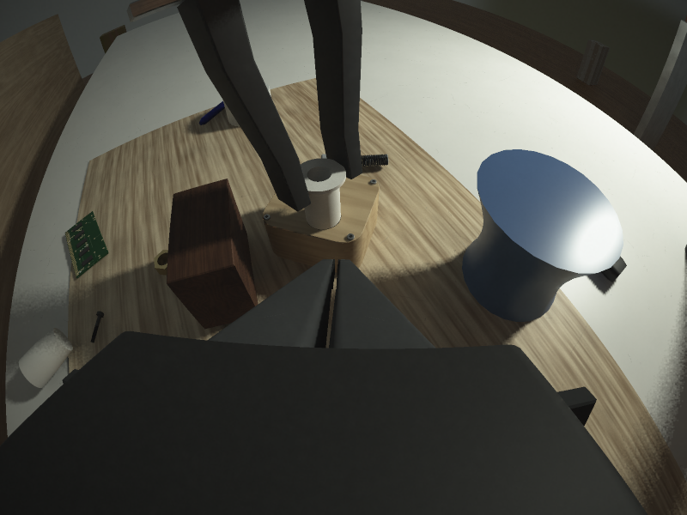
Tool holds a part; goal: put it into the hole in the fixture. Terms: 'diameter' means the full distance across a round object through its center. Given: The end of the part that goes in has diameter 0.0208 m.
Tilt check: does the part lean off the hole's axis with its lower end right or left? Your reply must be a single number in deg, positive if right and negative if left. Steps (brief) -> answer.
Lower end at (323, 216)
30 mm back along its center line: (319, 177)
If it were straight, that would be at (319, 177)
The difference has a component of 0.0 px right
At about 1.89 px/mm, that's 0.0 / 1.89 = 0.0 mm
Its rear end leans asin(0.0 / 30) = 0° that way
Final answer: 0
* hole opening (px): (323, 216)
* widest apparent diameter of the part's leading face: 35 px
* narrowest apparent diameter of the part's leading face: 25 px
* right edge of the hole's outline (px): (341, 214)
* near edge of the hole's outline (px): (324, 229)
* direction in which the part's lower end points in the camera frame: [0.02, 0.59, 0.80]
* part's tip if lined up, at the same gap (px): (323, 216)
